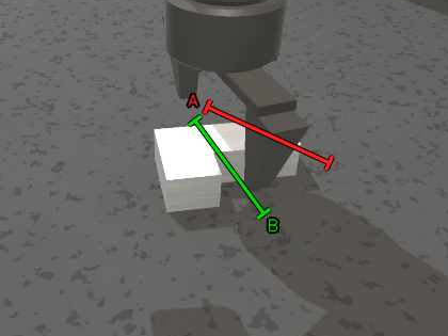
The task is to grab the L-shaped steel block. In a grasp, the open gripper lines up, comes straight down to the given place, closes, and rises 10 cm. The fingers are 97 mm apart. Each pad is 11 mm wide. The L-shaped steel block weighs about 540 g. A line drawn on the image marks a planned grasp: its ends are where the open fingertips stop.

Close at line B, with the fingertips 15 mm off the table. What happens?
It's held firmly, and lifts cleanly.
